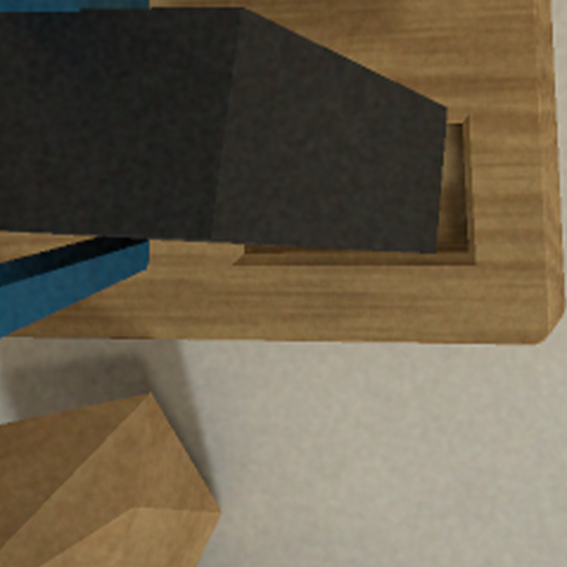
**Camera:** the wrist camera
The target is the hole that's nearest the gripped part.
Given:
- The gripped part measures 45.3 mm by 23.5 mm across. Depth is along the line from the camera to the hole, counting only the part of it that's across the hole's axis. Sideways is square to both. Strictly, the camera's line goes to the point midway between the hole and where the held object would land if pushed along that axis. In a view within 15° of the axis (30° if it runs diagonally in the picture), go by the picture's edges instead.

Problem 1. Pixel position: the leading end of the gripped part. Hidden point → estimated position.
(313, 175)
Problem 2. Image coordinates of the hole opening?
(346, 191)
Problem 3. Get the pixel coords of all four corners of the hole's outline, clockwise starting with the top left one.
(234, 131), (459, 124), (465, 255), (239, 255)
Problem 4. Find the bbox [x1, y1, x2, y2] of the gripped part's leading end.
[181, 103, 448, 254]
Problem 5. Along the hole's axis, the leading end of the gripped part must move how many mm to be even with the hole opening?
23.9 mm
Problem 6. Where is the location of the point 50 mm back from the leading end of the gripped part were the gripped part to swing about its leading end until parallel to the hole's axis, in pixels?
(120, 238)
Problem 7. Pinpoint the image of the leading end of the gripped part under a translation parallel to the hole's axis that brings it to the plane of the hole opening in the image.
(370, 156)
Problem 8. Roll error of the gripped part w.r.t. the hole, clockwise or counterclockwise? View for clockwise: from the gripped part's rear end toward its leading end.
clockwise
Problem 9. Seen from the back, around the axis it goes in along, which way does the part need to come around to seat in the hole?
Counterclockwise
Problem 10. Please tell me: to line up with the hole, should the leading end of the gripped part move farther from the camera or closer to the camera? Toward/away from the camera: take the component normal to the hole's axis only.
farther
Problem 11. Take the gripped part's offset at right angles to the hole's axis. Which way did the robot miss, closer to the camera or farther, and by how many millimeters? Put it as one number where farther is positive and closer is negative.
-6.8 mm
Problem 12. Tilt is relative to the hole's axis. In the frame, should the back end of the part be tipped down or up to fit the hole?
down
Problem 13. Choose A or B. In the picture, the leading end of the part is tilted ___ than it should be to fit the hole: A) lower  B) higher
A
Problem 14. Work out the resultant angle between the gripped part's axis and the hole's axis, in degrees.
14 deg
